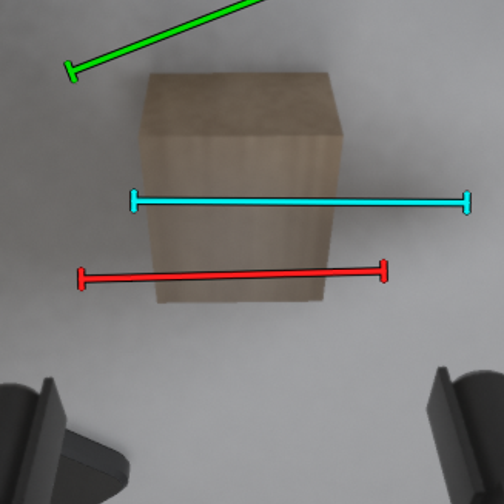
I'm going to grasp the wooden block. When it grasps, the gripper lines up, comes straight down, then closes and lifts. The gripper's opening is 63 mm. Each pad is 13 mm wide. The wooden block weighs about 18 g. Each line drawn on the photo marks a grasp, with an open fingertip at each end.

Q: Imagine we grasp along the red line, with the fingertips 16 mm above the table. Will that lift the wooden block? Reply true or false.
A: true
